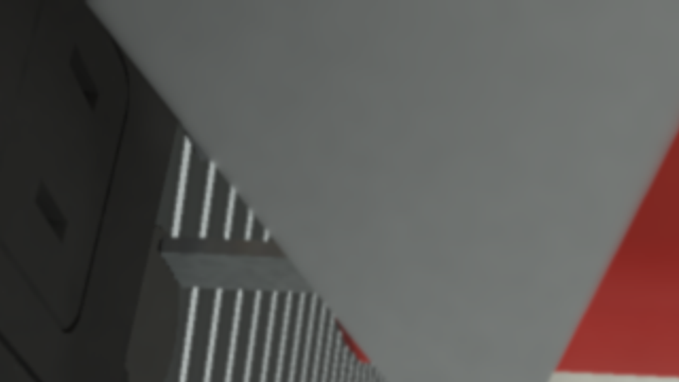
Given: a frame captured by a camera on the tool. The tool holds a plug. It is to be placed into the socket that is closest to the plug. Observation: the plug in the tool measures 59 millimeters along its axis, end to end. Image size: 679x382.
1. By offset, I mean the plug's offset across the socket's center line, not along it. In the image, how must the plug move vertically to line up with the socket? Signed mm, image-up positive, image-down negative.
+3.0 mm
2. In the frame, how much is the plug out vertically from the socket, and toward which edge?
3.0 mm, toward the bottom edge
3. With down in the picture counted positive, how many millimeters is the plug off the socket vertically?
3.0 mm
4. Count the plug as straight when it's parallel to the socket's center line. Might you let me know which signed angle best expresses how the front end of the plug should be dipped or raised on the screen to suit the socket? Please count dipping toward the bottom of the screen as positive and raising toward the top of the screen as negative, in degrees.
-5°
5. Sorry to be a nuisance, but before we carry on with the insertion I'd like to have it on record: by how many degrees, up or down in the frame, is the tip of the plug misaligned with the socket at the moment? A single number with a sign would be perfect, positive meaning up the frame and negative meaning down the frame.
-5°
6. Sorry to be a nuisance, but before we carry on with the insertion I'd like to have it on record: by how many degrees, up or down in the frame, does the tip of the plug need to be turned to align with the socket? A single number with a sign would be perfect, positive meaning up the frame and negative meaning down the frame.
+5°
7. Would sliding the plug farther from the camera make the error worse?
Yes
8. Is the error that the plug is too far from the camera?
Yes
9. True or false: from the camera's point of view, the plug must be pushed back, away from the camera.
False
